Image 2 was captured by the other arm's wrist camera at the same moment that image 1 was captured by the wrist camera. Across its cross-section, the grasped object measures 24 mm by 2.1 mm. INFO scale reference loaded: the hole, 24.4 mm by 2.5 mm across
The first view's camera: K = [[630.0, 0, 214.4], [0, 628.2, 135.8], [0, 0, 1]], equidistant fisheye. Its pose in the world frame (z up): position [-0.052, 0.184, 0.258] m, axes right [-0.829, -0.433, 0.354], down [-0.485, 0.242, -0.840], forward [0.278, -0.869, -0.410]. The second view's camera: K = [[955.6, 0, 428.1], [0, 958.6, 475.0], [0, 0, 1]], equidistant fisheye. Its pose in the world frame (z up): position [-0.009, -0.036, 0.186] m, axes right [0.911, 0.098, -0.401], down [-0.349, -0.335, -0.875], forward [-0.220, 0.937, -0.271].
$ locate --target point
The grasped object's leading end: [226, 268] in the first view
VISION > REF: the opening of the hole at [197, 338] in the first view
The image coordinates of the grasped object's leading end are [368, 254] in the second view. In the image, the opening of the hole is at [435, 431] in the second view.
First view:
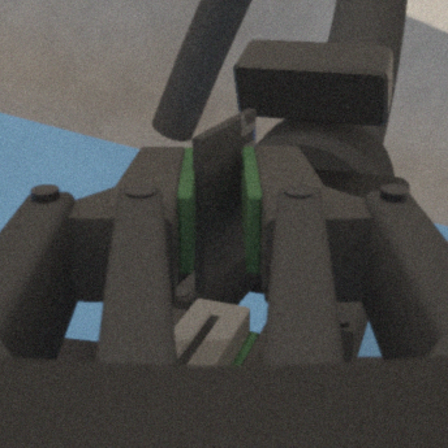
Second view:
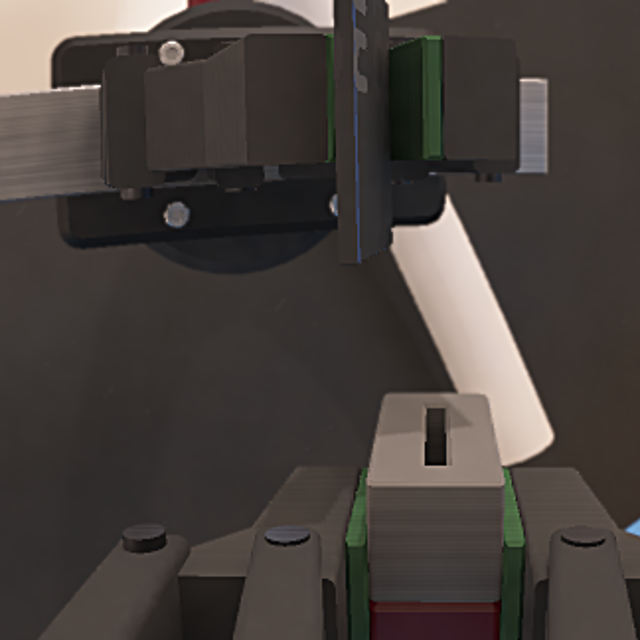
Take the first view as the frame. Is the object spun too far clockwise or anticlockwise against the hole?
clockwise
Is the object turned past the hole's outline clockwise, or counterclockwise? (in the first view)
clockwise
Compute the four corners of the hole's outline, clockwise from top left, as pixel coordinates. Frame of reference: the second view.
[426, 404], [445, 404], [447, 463], [424, 463]
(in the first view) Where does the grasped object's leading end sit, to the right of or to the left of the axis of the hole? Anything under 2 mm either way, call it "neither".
Right
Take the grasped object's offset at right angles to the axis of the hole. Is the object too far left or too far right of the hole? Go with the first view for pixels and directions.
right
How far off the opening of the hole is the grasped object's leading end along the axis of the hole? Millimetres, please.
21.3 mm
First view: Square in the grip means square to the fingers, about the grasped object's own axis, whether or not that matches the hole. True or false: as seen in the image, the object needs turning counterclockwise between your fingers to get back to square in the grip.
True
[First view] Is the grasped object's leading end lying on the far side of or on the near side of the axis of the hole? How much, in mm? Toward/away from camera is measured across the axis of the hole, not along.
5.1 mm to the near side
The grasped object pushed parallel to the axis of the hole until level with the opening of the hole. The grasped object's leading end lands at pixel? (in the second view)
[371, 425]
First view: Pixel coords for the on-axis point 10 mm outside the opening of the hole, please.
[196, 302]
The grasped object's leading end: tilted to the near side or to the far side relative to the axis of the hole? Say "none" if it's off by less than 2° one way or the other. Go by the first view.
none
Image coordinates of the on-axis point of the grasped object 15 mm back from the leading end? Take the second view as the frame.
[365, 128]
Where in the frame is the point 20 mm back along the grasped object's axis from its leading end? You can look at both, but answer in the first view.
[226, 180]
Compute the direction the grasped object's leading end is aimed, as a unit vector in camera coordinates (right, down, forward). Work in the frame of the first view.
[0.00, 0.96, 0.28]
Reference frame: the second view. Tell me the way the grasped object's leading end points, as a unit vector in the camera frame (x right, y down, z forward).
[0.01, 0.95, 0.32]
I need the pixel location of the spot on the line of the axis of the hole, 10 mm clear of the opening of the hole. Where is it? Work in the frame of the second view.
[435, 350]
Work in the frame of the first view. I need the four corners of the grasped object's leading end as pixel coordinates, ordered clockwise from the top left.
[194, 292], [245, 244], [253, 246], [204, 295]
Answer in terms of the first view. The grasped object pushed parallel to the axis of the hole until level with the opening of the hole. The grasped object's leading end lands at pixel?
[226, 350]
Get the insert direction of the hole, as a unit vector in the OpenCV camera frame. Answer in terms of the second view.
[0.00, 0.94, 0.34]
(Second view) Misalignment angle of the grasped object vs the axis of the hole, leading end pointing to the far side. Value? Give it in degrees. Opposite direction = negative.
-1
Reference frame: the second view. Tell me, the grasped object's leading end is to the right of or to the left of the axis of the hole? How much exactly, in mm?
7.9 mm left
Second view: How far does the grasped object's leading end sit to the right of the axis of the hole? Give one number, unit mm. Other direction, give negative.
-7.9
